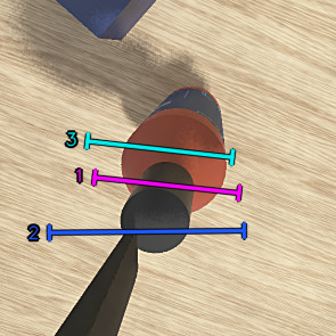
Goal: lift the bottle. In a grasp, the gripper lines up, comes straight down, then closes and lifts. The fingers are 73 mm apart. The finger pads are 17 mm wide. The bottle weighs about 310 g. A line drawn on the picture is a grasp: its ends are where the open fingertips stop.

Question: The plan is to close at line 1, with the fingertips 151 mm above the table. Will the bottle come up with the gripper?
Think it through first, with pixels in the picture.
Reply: Open fingertips: (94, 177) and (239, 193)
Way in: clear.
The fingers overlap it by 29 mm from their tips.
Width at the pads: 27 mm
Once gripped, the pads press on it head-on.
Weight: about 310 g
Center of mass: (183, 138), 1 mm horizontally from the middle of where it's gripped
The pads can hold that.
Answer: Yes.
